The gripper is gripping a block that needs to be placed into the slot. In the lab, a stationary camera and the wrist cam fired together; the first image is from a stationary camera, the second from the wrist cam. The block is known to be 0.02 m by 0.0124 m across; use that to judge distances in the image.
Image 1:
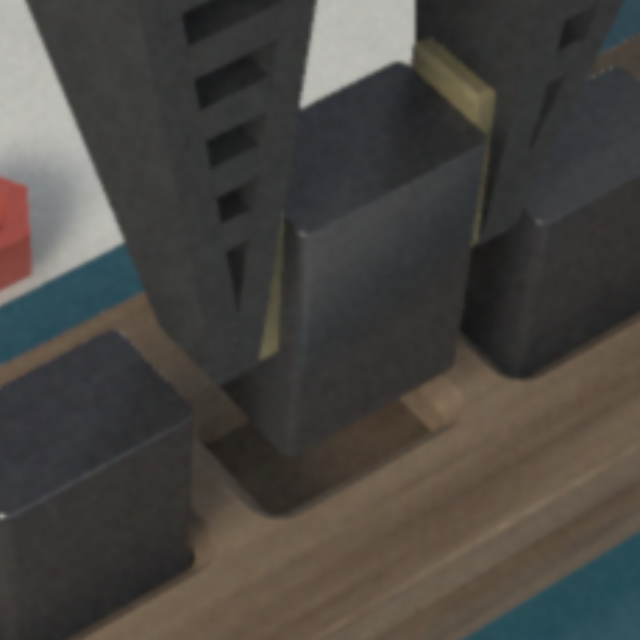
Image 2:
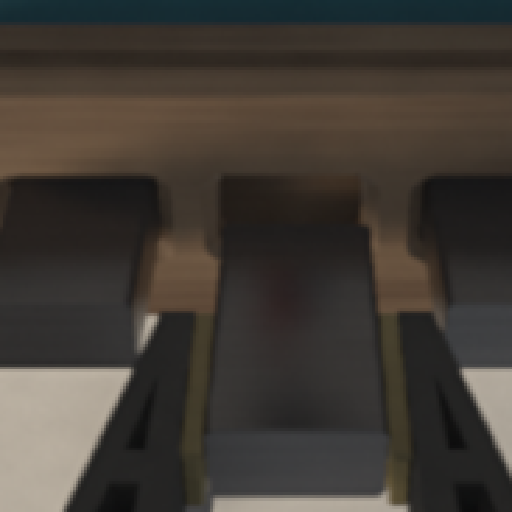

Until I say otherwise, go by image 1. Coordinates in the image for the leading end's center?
x=334, y=370
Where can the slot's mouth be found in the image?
x=320, y=412
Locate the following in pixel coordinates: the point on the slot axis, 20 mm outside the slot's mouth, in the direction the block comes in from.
x=333, y=265
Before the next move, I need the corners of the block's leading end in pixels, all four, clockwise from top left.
x=207, y=375, x=377, y=284, x=460, y=365, x=288, y=461
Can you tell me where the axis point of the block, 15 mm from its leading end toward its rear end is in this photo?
x=344, y=257
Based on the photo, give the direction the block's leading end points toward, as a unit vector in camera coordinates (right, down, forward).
[-0.02, 0.58, 0.81]
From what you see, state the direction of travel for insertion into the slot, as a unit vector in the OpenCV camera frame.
[-0.02, 0.58, 0.81]
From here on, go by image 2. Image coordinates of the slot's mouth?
x=290, y=220
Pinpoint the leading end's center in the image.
x=296, y=255
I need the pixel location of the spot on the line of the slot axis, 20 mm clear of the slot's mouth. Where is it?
x=289, y=346
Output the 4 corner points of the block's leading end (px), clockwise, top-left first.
x=221, y=223, x=371, y=223, x=368, y=287, x=224, y=287
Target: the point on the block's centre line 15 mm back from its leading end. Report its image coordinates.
x=296, y=354
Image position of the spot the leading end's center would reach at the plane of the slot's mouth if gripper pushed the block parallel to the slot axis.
x=296, y=222
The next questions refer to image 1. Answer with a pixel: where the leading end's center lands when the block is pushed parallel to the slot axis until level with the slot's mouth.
x=330, y=411
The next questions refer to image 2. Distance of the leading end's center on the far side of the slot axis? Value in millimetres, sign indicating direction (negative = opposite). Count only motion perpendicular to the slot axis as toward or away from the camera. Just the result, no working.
0.4
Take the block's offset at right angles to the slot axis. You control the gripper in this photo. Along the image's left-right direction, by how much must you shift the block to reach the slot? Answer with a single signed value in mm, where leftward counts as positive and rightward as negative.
+0.8 mm
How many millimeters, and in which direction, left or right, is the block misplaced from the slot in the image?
0.8 mm, right
